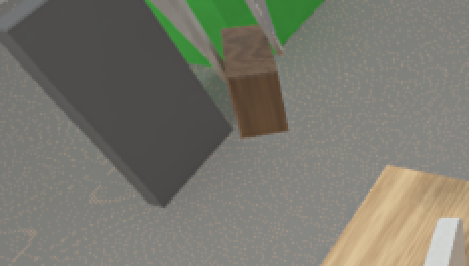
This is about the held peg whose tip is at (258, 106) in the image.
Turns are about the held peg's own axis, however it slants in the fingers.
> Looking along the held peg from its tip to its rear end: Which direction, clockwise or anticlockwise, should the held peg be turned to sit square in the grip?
Anticlockwise
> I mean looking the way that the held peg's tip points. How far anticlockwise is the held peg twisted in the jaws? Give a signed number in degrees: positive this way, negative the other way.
18
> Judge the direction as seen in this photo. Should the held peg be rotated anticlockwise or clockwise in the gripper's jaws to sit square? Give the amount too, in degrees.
18 degrees anticlockwise
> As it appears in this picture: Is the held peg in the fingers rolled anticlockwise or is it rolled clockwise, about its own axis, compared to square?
Clockwise
